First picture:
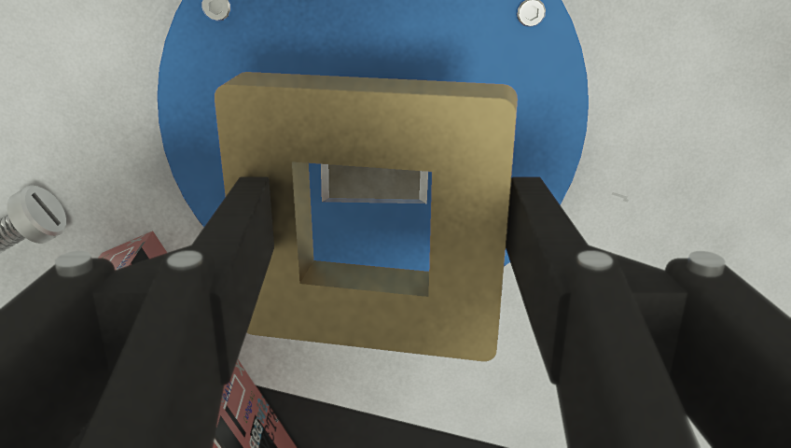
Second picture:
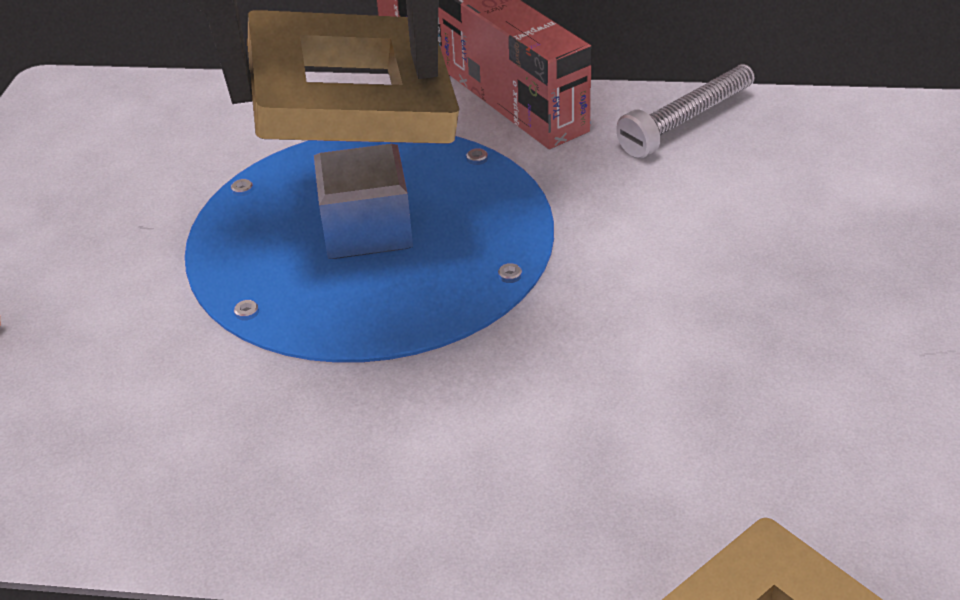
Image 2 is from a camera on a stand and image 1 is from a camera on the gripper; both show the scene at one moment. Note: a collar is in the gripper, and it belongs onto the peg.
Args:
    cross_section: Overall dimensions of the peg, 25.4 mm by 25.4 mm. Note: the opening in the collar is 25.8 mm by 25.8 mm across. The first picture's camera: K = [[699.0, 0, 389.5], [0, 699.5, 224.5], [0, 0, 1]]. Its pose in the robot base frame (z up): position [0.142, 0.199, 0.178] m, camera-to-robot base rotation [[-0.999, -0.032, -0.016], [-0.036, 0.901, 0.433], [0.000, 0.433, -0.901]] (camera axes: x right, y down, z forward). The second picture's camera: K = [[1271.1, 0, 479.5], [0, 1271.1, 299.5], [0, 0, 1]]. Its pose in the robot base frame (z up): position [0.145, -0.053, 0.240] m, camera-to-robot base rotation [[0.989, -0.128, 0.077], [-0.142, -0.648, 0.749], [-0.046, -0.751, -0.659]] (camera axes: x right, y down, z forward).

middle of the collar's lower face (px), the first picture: (372, 209)
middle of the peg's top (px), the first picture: (374, 156)
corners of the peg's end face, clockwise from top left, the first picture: (327, 110), (422, 111), (419, 199), (329, 197)
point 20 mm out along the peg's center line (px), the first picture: (372, 189)
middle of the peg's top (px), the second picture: (358, 168)
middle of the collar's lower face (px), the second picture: (347, 90)
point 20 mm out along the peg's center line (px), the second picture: (351, 110)
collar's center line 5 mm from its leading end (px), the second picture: (349, 74)
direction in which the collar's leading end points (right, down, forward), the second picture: [-0.14, 0.77, 0.62]
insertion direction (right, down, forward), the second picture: [0.05, 0.75, 0.66]
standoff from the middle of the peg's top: 25.3 mm
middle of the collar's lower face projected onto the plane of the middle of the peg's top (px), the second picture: (357, 164)
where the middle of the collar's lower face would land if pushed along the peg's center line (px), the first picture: (375, 164)
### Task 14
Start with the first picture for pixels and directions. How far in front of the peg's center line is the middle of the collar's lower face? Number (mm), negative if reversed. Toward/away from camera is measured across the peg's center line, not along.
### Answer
-2.1
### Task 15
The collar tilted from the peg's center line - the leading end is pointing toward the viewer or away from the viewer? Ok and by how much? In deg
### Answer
1 degree toward
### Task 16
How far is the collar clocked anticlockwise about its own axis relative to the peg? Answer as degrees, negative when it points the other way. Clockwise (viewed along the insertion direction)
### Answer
1
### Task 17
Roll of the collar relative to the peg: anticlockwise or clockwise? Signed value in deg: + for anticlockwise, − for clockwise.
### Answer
1
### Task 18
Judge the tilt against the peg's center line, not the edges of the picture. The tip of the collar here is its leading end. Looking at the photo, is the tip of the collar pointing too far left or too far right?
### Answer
It's pointing too far right.
